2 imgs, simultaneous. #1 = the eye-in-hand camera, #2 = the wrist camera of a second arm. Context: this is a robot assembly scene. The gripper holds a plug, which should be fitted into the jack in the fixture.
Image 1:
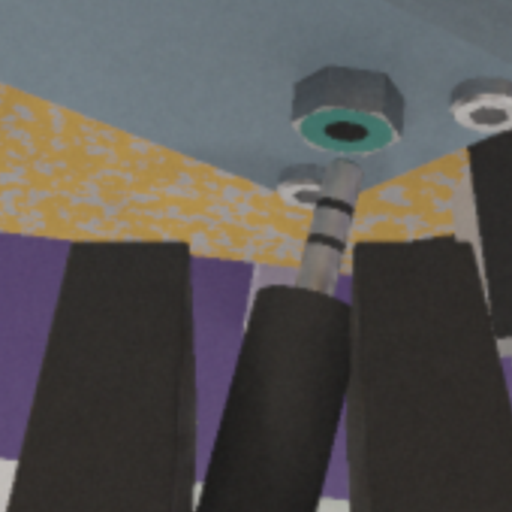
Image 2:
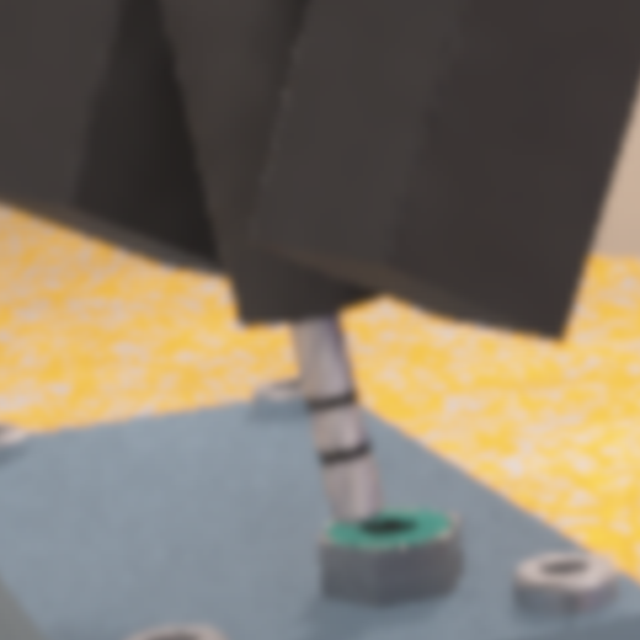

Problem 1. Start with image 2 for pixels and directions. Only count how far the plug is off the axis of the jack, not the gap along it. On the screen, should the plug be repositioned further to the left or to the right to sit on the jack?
It should be repositioned further to the right.
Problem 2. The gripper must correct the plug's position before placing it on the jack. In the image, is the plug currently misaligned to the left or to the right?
To the left
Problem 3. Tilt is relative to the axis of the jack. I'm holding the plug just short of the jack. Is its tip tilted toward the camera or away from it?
Toward the camera.
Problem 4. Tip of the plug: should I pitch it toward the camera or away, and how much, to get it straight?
Away, 4.5°
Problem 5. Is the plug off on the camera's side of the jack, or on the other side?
the camera's side
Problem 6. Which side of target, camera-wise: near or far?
Near.
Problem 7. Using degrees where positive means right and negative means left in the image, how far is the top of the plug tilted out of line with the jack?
-7.6°
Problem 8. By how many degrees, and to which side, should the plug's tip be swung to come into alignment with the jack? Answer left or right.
7.6 degrees, left
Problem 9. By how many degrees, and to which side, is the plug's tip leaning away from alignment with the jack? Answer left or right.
7.6 degrees, right
